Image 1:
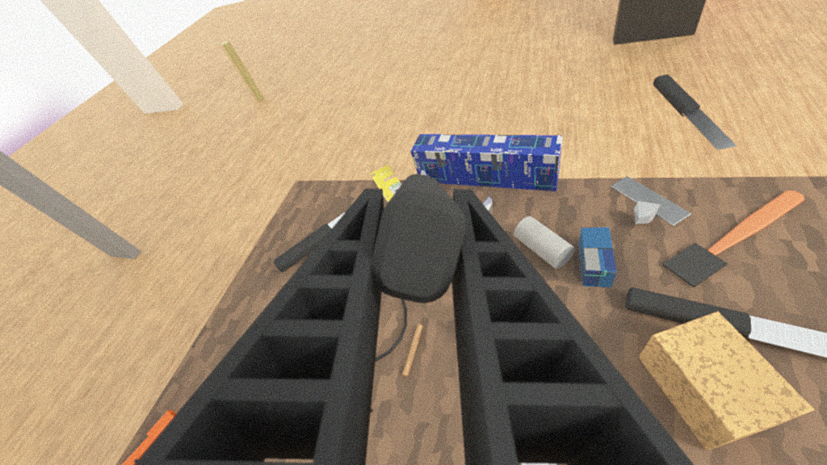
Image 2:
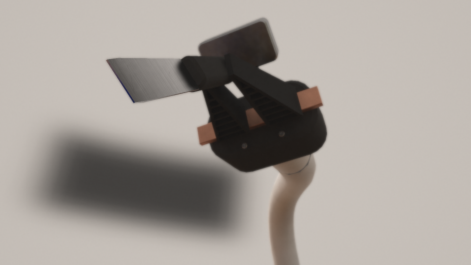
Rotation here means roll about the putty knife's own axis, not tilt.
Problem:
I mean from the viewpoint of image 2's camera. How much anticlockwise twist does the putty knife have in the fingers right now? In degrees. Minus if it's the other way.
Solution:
+13.2

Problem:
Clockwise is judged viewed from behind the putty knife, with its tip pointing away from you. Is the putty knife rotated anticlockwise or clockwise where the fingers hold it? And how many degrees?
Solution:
13.2° clockwise

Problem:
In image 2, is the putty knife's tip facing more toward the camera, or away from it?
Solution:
Toward

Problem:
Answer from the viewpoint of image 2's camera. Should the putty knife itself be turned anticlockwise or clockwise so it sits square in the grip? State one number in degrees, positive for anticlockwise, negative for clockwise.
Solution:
-13.2

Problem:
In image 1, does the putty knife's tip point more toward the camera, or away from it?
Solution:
Away

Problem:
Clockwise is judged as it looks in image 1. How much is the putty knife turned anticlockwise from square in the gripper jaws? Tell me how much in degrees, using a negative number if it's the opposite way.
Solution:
-13.2
